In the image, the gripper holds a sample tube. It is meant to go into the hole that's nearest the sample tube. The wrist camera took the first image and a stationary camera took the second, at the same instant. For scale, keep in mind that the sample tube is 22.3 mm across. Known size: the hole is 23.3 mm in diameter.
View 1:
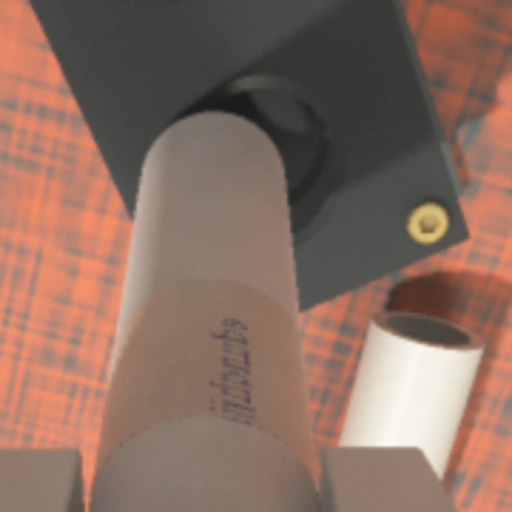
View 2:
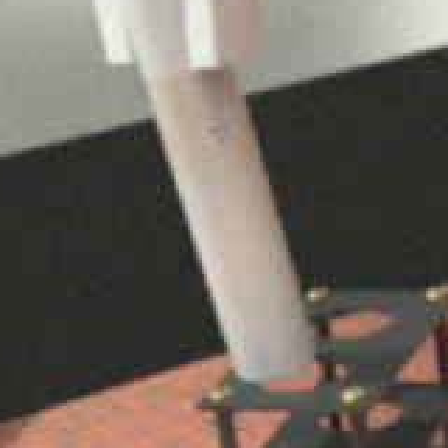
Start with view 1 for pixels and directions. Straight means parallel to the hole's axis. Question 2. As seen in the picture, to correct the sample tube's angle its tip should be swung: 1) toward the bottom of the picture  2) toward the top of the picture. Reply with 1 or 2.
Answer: 1
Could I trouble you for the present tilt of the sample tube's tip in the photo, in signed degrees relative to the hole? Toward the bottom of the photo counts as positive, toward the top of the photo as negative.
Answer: -10°
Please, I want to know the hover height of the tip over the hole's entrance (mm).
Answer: 1.9 mm
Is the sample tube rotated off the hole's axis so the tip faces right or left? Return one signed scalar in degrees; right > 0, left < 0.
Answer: 1
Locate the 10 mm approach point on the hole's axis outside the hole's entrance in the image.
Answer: (262, 181)
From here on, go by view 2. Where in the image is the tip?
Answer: (277, 363)
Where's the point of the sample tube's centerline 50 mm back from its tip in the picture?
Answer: (226, 196)
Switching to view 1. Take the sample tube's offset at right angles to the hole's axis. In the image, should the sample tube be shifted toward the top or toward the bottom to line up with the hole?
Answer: Toward the top
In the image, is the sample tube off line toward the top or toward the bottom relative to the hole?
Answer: Toward the bottom
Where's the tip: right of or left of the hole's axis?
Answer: left
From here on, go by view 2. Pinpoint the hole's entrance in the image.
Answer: (301, 372)
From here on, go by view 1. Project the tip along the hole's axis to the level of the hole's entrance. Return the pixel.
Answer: (212, 181)
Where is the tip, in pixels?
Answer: (212, 184)
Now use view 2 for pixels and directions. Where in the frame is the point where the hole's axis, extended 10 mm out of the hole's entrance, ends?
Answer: (297, 337)
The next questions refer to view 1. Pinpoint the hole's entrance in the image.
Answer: (260, 169)
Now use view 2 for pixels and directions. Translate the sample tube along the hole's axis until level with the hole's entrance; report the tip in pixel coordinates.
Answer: (277, 370)
